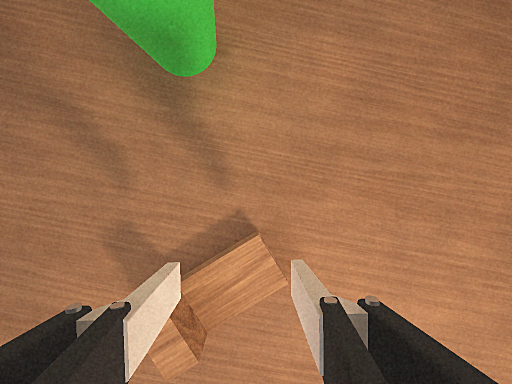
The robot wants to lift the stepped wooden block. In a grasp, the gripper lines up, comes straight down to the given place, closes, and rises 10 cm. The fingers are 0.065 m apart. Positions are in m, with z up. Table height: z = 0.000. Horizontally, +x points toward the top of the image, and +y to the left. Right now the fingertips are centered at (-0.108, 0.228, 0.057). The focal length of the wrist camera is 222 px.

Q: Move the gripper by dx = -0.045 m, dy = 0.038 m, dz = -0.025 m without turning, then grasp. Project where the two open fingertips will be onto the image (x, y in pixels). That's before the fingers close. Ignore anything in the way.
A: (138, 328) and (231, 326)

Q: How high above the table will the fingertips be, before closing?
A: 0.031 m

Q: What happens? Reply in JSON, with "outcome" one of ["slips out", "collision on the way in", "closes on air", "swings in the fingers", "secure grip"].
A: {"outcome": "secure grip"}

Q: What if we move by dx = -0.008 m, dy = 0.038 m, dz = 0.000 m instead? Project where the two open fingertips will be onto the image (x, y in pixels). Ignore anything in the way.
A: (114, 293) and (226, 291)

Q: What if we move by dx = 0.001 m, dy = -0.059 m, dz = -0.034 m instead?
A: (275, 258) and (361, 257)

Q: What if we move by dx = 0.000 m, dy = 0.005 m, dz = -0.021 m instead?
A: (182, 267) and (278, 265)

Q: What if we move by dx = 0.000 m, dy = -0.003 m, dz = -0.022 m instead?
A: (195, 266) and (289, 264)
